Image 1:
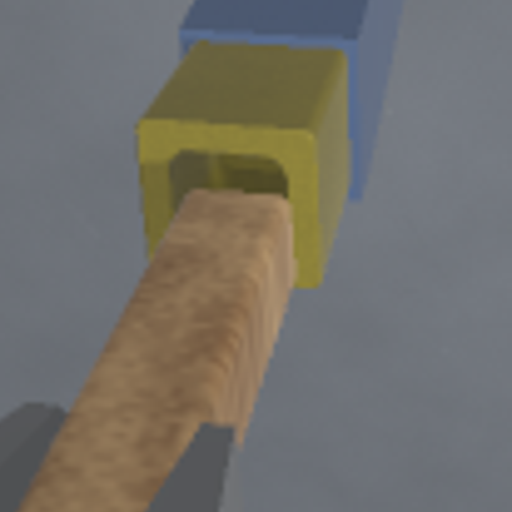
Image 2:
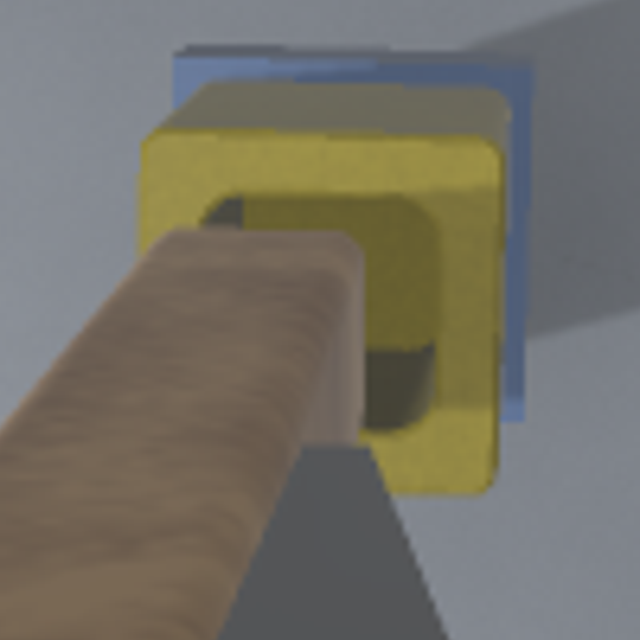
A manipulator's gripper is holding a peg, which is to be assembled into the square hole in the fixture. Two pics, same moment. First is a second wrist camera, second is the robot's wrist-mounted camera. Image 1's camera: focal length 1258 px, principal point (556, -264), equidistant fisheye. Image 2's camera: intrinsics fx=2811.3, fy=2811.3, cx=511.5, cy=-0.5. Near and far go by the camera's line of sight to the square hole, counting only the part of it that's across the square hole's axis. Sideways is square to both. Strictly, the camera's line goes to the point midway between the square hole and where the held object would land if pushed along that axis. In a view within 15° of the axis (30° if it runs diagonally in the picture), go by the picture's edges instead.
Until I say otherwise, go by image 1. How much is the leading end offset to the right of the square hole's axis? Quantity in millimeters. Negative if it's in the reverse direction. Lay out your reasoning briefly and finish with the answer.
Leading end at (241, 237), square hole at (227, 207)
Gap along the axis ≈ 6.2 mm
Pushed straight in, it lands at (252, 209)
Its miss has a component of 23.4 px to the right
Scale that way ≈ 9.12 px/mm
Offset = 23.4 / 9.12 = 2.6 mm
Answer: 2.6
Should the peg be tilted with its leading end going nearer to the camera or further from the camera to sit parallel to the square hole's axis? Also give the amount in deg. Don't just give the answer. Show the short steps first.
If it were straight, the peg would be seen about 32° from end-on
It's seen about 32° from end-on
Its tail end leans 32 - 32 = 0°
Answer: 0°
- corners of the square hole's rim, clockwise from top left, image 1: (166, 150), (283, 159), (288, 262), (175, 252)
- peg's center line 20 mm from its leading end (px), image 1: (196, 340)
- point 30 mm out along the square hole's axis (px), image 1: (157, 359)
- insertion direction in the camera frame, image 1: [-0.02, -0.12, 0.99]
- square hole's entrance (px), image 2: (318, 313)
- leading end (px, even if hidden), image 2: (256, 334)
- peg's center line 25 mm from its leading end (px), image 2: (200, 445)
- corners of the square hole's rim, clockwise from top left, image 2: (203, 193), (440, 200), (433, 433), (198, 426)
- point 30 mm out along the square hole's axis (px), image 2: (266, 440)
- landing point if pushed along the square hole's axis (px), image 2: (267, 312)
